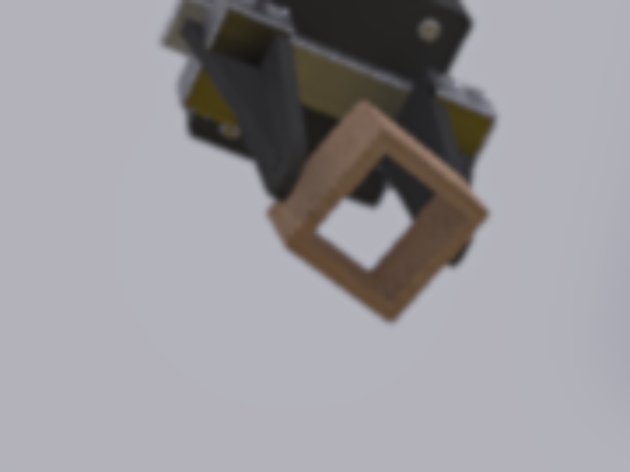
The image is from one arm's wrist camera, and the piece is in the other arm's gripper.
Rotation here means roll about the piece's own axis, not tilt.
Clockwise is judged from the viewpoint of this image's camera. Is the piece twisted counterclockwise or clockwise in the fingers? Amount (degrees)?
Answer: Clockwise, 16°
